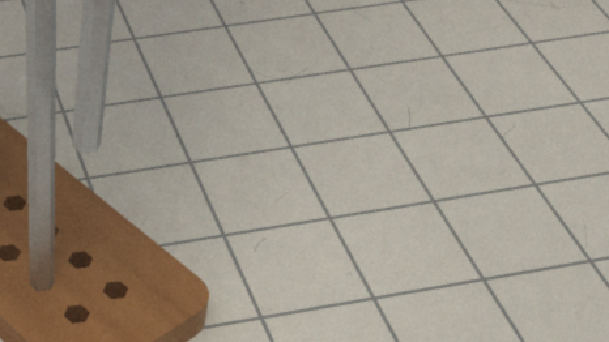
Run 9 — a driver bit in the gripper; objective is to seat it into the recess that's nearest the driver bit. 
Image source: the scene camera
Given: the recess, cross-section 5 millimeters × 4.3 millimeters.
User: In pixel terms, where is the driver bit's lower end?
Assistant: [86, 145]
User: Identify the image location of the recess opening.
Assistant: [76, 314]
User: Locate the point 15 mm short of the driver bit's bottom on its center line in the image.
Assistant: [92, 70]
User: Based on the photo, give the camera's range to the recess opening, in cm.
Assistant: 22.5 cm
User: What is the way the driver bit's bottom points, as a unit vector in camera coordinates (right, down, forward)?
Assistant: [-0.03, 0.65, 0.76]
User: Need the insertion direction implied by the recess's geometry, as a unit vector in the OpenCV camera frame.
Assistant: [0.01, 0.66, 0.75]
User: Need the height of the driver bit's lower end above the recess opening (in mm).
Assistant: 41
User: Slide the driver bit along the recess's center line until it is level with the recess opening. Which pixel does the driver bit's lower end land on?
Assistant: [80, 314]
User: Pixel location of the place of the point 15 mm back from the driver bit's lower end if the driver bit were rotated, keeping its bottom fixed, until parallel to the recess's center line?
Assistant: [88, 69]
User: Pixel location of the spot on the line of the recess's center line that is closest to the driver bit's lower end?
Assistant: [81, 145]
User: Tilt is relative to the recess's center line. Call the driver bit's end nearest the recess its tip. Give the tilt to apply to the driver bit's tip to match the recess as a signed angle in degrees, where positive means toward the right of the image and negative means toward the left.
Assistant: +2.4°
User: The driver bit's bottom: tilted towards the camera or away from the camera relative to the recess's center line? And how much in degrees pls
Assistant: 0.8° away
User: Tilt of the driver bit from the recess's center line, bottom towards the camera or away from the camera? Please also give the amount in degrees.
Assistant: 0.8° away
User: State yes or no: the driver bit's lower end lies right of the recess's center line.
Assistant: Yes
